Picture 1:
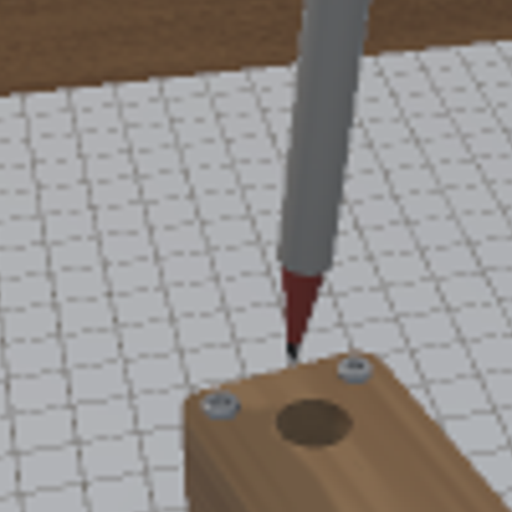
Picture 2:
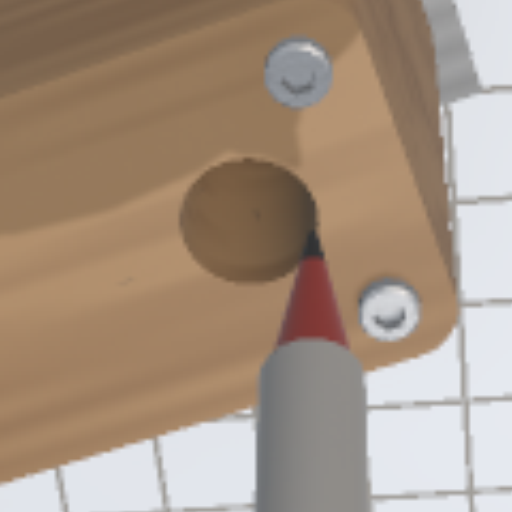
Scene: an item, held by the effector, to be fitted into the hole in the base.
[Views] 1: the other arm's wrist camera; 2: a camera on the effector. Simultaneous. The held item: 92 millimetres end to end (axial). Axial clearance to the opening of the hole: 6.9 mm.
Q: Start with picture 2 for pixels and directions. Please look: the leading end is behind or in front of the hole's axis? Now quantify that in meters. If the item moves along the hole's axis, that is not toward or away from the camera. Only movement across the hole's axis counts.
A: In front, 0.003 m

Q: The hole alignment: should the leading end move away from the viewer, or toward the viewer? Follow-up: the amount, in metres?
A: Away, 0.003 m

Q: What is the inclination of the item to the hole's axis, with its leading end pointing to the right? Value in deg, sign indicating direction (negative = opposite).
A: 0

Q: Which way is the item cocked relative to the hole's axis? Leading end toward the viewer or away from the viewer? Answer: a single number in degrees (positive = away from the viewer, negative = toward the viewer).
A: -5

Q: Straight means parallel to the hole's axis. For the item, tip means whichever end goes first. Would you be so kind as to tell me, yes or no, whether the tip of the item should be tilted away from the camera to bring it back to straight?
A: Yes

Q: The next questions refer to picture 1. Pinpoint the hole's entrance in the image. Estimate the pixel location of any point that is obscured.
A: x=313, y=422

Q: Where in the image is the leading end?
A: x=291, y=364

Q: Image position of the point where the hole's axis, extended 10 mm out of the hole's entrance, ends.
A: x=315, y=368

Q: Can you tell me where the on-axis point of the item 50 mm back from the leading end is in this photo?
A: x=332, y=39

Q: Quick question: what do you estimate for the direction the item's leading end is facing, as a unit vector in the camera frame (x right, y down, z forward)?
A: [-0.20, 0.73, 0.65]

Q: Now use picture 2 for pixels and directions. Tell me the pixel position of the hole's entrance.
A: x=249, y=222

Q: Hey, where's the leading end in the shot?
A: x=313, y=235

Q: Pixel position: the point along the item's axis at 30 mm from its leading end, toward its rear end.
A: x=311, y=491

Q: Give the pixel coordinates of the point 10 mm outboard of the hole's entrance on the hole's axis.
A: x=246, y=288

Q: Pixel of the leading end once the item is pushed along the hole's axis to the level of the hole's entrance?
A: x=312, y=191

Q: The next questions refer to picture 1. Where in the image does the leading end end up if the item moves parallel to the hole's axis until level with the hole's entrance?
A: x=291, y=402
